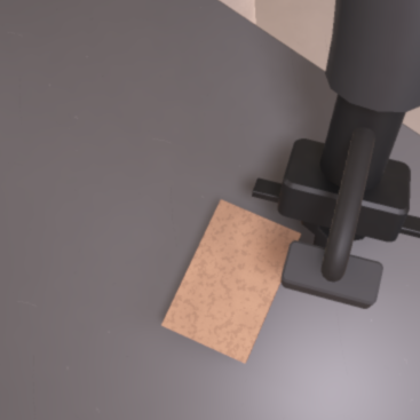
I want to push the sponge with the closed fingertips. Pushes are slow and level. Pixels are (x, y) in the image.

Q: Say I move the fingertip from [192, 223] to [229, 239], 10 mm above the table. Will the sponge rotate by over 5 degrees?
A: Yes.

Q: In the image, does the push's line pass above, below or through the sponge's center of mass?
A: Above it

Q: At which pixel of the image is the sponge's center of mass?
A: [233, 280]

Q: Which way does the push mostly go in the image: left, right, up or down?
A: right
